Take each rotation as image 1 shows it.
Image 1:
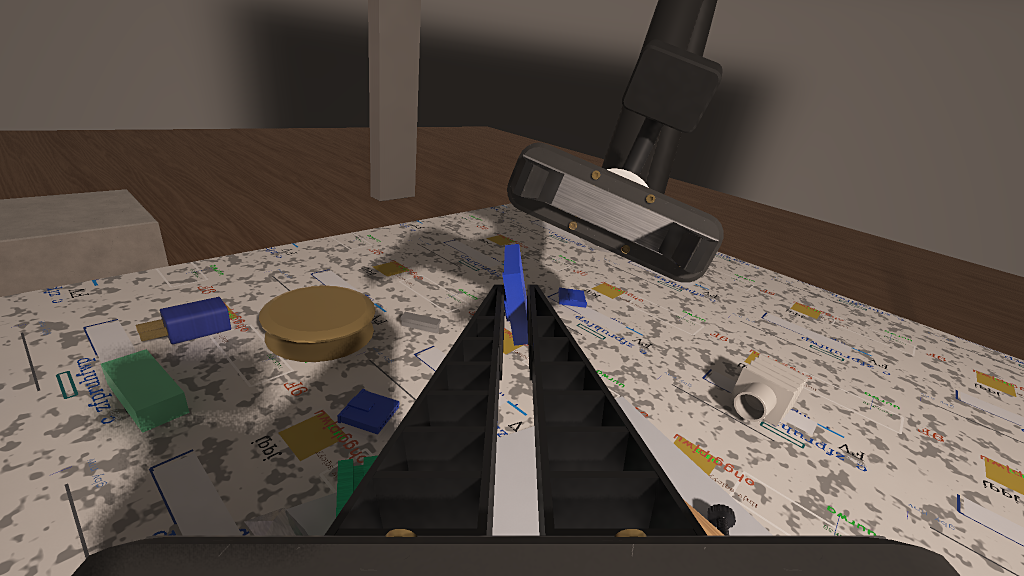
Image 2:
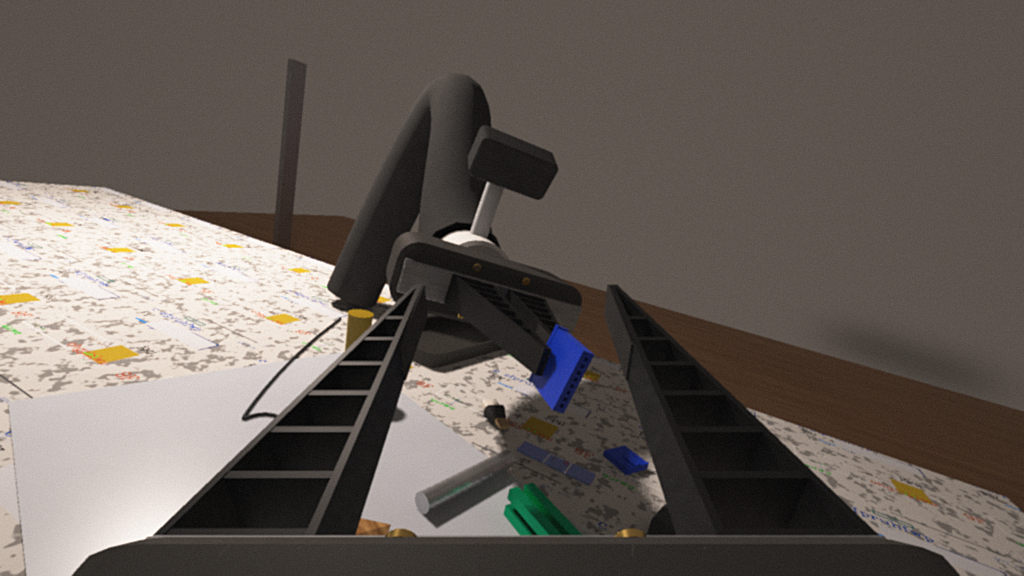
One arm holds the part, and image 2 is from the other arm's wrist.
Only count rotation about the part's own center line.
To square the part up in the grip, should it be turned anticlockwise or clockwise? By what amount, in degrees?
8 degrees clockwise
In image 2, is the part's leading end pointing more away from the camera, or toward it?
Toward
